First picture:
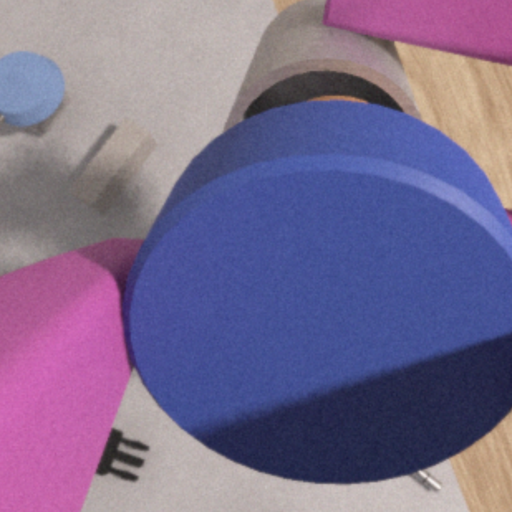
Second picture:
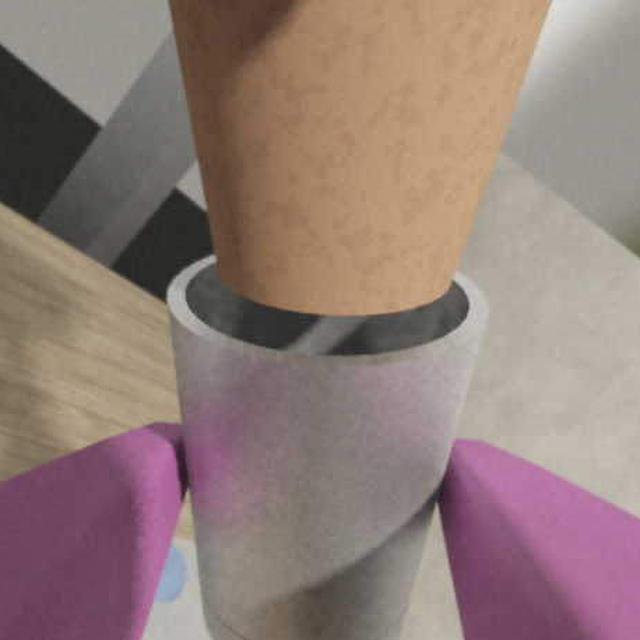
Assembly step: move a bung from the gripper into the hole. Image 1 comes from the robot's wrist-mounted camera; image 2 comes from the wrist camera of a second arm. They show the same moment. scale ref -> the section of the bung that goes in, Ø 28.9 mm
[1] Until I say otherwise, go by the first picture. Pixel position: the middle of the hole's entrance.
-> x=323, y=163
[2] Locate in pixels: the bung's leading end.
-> x=334, y=168
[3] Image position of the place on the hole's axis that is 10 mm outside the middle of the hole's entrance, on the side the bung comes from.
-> x=322, y=191
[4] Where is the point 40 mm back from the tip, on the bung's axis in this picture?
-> x=327, y=329
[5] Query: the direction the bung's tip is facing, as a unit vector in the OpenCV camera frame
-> [0.09, -0.51, 0.85]
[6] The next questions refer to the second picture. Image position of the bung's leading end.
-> x=332, y=269
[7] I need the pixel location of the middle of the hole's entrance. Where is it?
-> x=324, y=288
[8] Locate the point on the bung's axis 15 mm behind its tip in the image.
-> x=346, y=94
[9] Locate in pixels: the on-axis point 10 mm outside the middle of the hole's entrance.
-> x=331, y=188
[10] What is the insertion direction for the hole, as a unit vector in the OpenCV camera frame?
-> [0.00, 0.80, 0.60]
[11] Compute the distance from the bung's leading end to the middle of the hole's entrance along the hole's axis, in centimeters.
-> 0.27 cm
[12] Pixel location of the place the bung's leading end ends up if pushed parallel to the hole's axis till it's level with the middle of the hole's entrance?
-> x=330, y=295
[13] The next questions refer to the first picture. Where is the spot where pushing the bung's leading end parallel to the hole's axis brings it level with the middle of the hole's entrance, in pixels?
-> x=334, y=161
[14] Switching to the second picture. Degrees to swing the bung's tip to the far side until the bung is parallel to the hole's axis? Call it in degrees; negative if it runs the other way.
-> 1
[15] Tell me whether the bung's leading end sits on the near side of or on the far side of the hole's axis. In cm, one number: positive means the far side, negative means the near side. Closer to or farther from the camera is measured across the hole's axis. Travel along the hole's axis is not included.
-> -0.17
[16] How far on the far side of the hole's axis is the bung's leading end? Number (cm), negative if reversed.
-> -0.17
